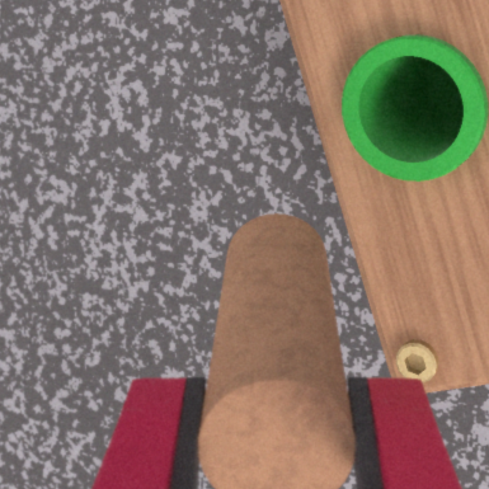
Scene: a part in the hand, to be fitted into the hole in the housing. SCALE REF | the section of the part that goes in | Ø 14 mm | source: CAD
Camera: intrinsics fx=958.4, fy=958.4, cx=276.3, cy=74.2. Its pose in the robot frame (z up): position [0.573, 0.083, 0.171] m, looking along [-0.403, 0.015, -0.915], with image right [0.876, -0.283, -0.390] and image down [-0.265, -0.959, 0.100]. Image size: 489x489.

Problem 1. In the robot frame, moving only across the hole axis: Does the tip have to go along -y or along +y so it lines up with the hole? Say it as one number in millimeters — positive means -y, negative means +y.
-13.8
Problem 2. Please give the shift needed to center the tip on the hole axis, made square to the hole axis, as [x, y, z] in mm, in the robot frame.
[19.5, 13.8, 0.0]
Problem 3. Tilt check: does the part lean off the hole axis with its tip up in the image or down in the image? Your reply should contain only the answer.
Up
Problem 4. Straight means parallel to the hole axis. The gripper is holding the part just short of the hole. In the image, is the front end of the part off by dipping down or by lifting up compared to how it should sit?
up
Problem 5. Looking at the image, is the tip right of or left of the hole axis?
Left
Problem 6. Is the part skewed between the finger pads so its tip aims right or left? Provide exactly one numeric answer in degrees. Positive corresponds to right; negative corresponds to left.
0
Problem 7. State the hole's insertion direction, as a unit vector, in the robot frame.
[0.00, 0.00, -1.00]
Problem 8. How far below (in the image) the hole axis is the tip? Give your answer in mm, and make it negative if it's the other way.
19.2
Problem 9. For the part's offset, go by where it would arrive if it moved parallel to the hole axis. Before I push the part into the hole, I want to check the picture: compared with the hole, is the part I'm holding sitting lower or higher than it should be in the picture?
lower
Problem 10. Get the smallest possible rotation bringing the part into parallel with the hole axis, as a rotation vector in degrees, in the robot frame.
[-17, -19, 0]
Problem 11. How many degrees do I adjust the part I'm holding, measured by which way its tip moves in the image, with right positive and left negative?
23°
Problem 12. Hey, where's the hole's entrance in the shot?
[410, 109]
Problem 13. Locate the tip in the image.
[276, 259]
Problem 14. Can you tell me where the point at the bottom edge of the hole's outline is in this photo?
[409, 162]
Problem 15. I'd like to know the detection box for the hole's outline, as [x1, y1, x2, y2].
[359, 56, 463, 162]
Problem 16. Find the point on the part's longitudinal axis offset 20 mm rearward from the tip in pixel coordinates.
[276, 341]
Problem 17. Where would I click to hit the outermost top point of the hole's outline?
[410, 56]
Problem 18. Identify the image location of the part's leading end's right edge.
[326, 256]
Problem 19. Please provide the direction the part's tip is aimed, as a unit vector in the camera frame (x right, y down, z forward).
[0.00, -0.28, 0.96]
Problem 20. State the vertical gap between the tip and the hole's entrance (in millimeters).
13.4
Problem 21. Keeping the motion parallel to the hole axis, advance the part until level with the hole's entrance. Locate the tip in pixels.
[312, 234]
